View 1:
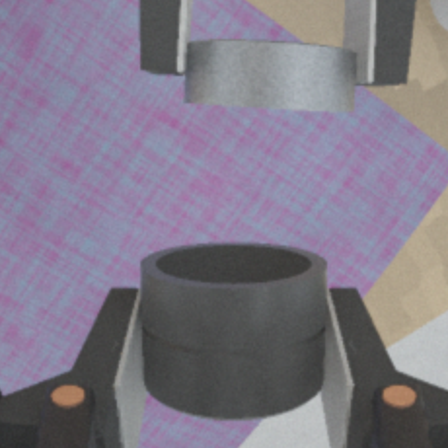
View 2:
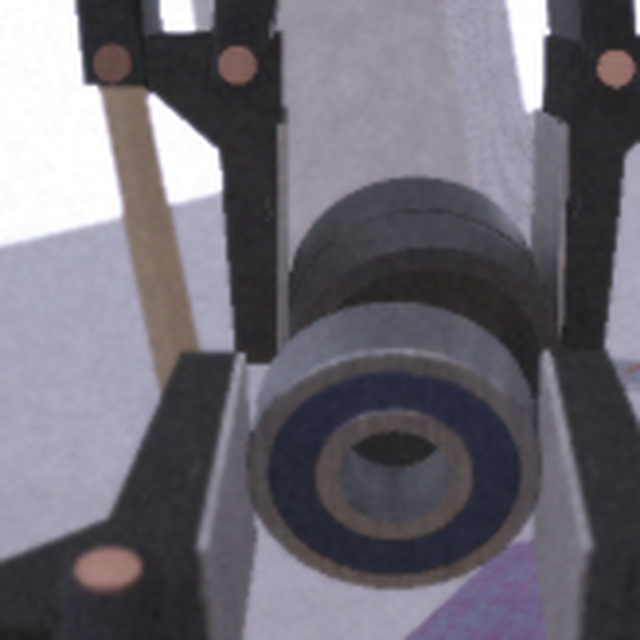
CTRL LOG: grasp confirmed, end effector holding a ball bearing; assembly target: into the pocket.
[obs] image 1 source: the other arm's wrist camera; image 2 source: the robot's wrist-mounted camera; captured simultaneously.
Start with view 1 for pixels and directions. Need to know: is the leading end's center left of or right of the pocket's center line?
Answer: Right
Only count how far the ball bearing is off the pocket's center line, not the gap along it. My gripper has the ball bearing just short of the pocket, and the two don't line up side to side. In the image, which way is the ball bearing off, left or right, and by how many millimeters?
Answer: Right, 5.9 mm
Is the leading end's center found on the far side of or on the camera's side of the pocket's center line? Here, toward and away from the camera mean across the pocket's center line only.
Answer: Camera's side
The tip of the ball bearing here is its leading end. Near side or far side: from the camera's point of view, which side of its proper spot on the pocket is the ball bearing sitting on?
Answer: Near side
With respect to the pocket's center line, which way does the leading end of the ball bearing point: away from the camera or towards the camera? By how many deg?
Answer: 1 degree towards
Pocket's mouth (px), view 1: (233, 262)
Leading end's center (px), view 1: (268, 107)
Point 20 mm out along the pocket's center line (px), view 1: (233, 152)
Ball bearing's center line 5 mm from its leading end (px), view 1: (270, 76)
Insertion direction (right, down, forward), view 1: [0.00, 1.00, 0.04]
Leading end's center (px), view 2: (394, 424)
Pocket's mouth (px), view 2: (425, 373)
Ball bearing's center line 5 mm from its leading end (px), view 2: (394, 451)
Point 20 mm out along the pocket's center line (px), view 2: (440, 462)
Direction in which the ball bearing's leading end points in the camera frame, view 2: [-0.01, -0.25, 0.97]
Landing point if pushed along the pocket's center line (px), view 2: (380, 300)
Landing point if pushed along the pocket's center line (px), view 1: (267, 277)
